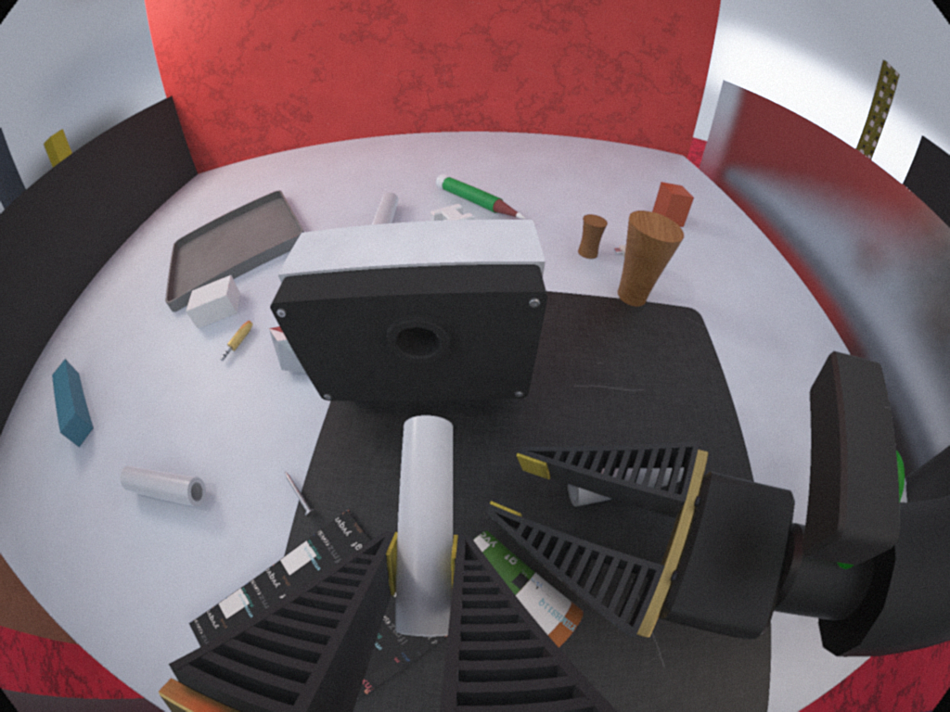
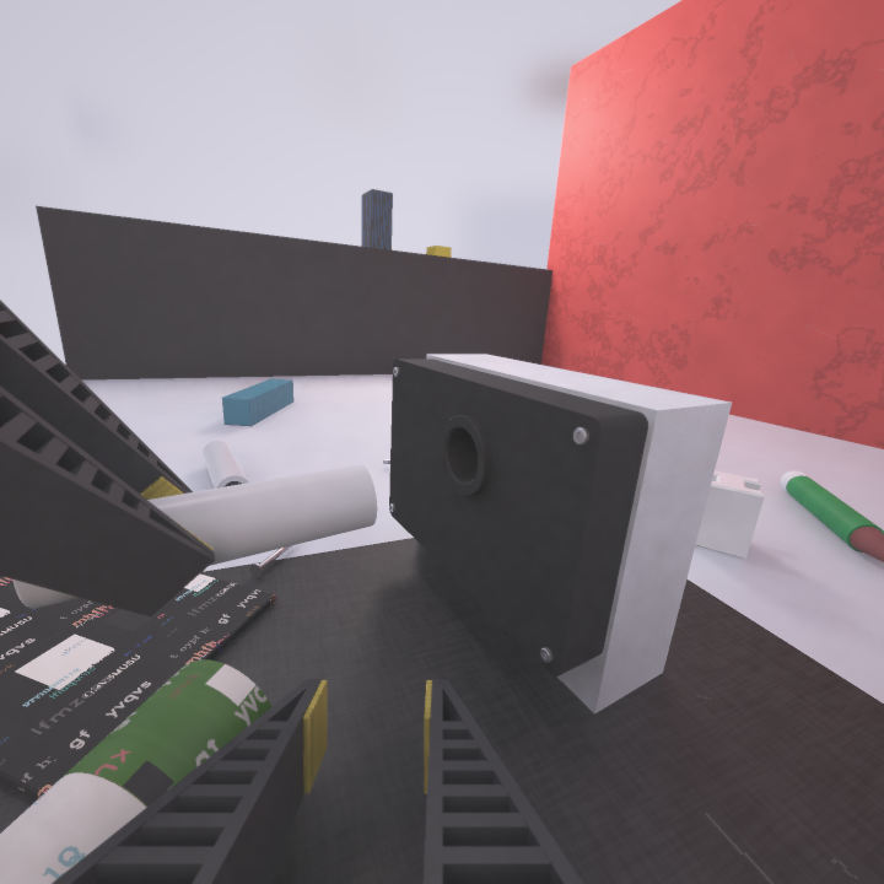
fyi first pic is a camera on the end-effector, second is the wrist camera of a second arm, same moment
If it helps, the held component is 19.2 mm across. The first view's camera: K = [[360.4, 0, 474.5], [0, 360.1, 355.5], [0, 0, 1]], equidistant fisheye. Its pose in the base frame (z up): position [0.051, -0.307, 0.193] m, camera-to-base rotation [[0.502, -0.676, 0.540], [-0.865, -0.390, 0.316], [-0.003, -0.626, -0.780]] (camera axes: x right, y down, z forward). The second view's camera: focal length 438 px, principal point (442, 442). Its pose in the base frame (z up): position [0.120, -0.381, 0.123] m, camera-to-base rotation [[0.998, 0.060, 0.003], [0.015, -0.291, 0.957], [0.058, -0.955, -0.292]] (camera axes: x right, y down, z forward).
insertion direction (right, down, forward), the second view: [0.86, -0.10, 0.50]
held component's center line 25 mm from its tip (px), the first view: (426, 487)
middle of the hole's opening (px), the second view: (460, 456)
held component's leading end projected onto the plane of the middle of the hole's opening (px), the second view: (468, 477)
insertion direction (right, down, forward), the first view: [-0.03, -0.78, 0.63]
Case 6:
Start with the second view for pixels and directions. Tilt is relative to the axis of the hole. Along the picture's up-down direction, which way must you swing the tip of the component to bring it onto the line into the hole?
Downward
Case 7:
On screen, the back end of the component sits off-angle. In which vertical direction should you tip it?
Up
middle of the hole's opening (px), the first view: (417, 343)
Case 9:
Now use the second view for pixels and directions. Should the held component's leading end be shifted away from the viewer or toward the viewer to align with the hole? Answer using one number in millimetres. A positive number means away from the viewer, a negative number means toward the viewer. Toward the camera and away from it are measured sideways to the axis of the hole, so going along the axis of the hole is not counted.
3
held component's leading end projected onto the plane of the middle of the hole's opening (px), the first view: (432, 351)
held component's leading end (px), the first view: (428, 426)
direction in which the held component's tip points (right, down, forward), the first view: [-0.02, -0.80, 0.60]
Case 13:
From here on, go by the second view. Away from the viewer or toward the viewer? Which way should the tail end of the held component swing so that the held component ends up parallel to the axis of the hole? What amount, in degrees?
toward, 1 degree
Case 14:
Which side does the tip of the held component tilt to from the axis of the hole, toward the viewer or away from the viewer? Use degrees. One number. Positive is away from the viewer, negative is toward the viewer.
-1
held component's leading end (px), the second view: (365, 495)
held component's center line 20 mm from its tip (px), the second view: (298, 508)
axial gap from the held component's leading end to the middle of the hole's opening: 38 mm
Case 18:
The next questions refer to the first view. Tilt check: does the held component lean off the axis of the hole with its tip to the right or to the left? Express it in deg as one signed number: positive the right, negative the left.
0
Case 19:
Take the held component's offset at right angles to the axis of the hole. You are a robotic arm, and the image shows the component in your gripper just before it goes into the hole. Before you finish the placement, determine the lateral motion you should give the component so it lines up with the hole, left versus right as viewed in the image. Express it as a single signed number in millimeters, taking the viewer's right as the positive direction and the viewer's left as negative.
-7 mm
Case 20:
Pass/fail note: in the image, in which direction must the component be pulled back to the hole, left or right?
Left
